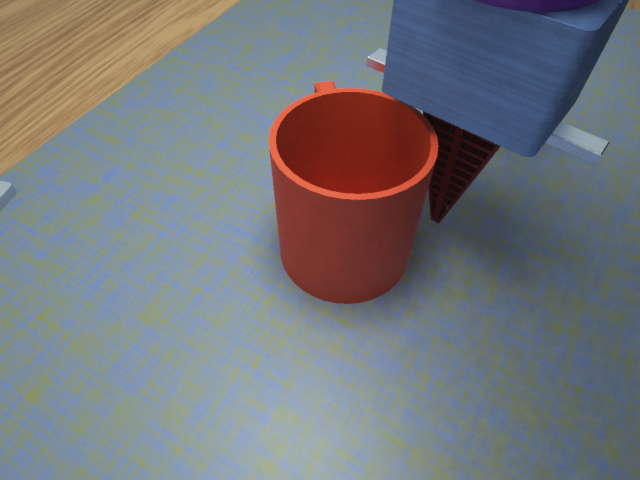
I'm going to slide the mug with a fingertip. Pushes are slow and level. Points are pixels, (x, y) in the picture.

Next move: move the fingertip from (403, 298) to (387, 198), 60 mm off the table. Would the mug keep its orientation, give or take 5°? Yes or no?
No
